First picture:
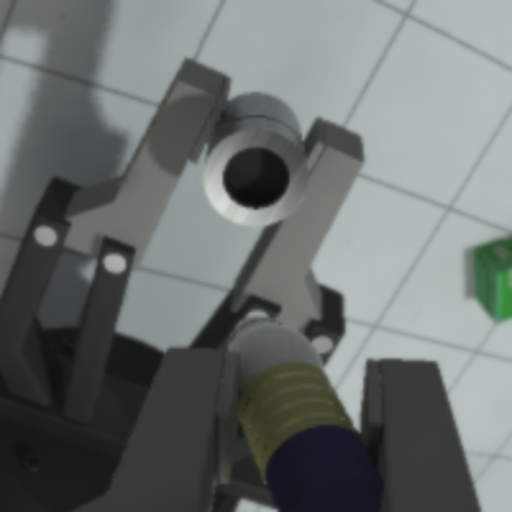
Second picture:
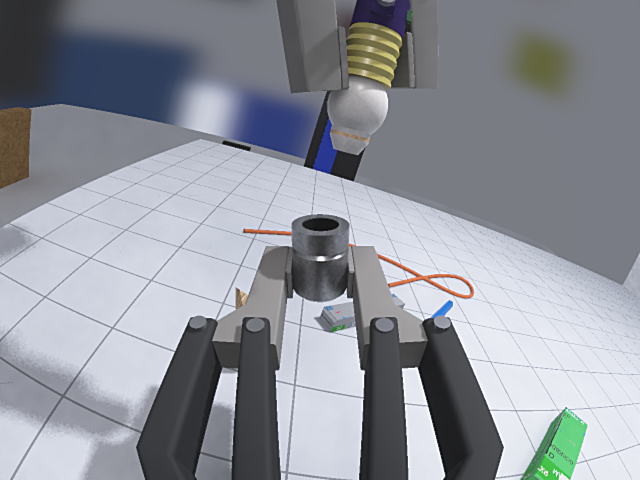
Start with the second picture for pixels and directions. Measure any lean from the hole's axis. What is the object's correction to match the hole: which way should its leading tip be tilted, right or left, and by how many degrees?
Right, 13 degrees
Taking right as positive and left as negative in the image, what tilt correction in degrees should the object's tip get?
13°
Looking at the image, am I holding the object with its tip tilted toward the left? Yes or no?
Yes
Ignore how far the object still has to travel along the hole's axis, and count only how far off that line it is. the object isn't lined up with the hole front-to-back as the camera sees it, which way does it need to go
back, away from the camera
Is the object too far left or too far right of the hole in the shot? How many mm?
Right, 6.5 mm
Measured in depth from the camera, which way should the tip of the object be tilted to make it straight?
Away from the camera
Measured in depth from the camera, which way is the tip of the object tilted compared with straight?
Toward the camera
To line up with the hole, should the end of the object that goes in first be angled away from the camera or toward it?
away
